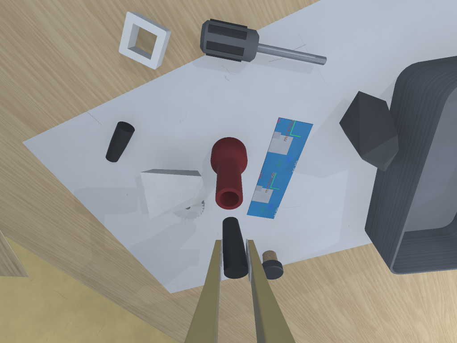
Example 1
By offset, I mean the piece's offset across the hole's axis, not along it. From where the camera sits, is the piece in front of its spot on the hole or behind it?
behind

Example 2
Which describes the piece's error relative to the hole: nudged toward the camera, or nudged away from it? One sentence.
It's nudged away from the camera.

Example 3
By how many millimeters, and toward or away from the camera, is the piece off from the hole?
12.8 mm away from the camera.

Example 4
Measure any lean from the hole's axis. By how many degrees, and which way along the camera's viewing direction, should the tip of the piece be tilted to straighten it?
4° away from the camera

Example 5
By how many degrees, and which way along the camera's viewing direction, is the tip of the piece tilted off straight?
4° toward the camera

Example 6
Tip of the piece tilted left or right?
Left

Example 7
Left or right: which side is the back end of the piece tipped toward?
Right
